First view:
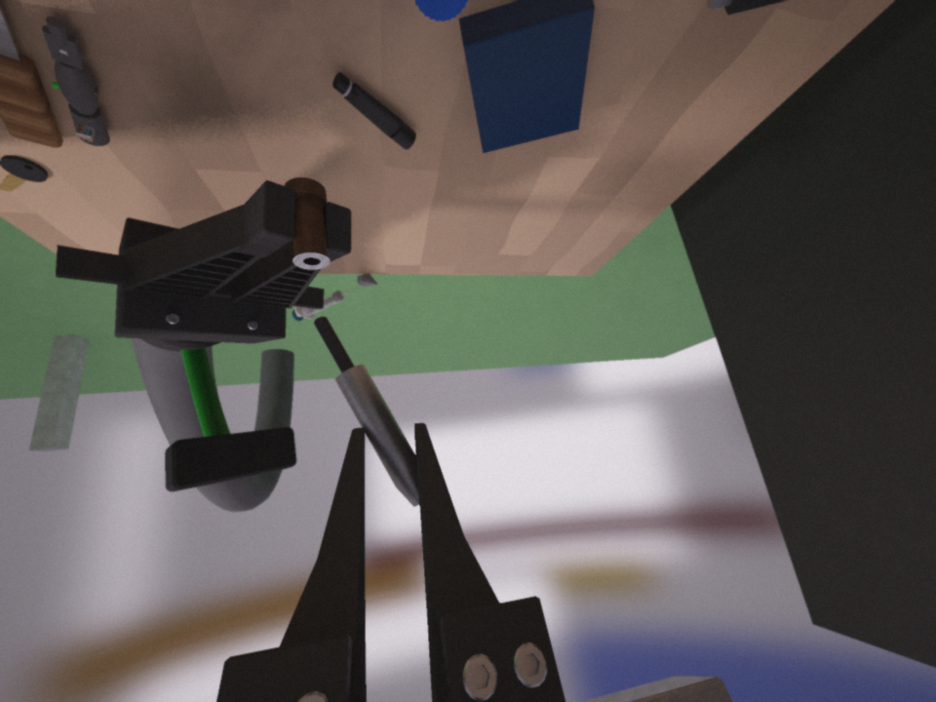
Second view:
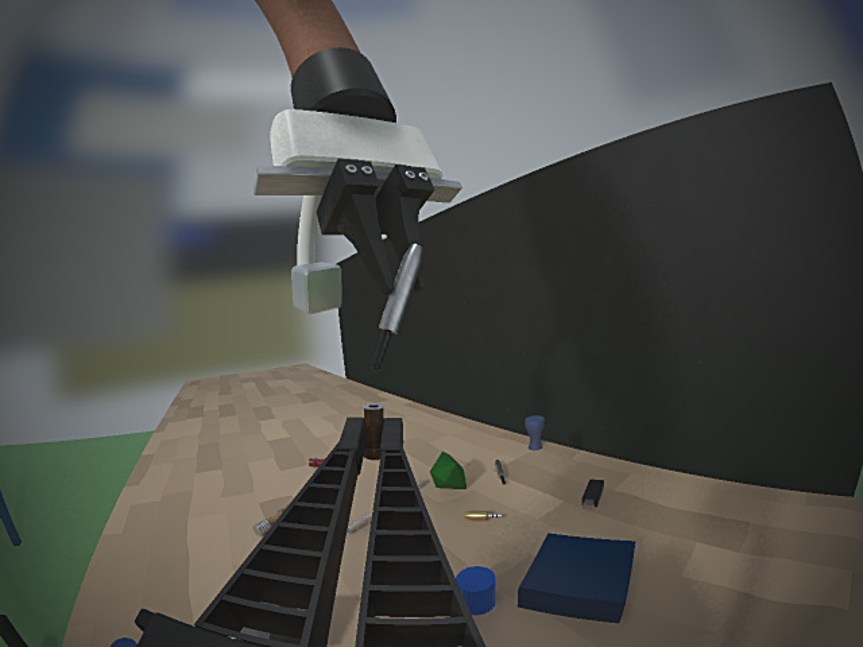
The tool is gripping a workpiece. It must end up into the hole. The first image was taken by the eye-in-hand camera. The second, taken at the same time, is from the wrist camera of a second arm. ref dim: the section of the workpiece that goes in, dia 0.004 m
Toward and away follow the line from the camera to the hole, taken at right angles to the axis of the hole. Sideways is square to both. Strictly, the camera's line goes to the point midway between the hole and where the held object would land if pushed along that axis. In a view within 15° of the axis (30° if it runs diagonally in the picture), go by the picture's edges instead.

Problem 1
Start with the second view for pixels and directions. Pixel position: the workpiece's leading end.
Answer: (375, 369)

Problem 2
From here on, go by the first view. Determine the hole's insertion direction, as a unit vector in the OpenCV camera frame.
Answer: [-0.18, -0.96, 0.22]

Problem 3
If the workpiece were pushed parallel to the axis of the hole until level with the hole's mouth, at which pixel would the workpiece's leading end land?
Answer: (314, 264)

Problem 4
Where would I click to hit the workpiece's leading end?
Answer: (319, 318)

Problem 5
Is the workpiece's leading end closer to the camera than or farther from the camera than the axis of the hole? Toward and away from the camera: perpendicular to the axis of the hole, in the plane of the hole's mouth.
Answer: Farther

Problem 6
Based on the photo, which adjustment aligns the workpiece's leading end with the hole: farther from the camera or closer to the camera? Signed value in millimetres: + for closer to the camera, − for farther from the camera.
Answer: 2

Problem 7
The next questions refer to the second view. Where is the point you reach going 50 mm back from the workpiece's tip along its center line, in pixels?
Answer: (411, 264)

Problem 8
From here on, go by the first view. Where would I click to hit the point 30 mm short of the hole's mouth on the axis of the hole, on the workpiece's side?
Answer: (321, 360)

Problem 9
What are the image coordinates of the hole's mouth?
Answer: (311, 261)

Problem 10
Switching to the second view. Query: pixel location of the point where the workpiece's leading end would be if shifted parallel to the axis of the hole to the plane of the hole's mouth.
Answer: (376, 407)

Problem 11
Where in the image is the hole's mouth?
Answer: (373, 406)

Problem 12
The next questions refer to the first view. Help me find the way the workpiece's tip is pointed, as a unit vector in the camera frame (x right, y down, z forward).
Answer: [-0.52, -0.85, 0.09]

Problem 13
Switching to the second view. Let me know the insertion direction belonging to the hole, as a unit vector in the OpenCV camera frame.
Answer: [0.01, 1.00, 0.04]

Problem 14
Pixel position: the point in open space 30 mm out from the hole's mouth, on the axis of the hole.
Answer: (371, 339)

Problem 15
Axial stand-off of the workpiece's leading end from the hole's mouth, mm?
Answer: 17 mm

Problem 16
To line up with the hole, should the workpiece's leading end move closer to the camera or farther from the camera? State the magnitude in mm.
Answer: Farther, 2 mm

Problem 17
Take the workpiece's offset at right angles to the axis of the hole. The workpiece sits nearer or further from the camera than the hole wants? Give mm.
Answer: Nearer, 2 mm.
